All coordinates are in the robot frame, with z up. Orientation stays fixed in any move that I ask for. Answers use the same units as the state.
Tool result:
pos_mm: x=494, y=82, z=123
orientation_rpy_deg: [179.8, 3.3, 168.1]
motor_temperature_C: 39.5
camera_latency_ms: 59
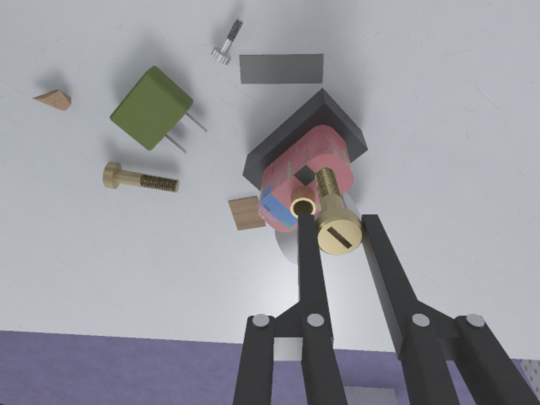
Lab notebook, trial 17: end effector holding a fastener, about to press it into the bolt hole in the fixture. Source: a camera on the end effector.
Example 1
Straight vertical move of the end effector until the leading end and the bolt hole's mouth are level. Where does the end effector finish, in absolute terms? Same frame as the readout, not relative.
x=494, y=82, z=123
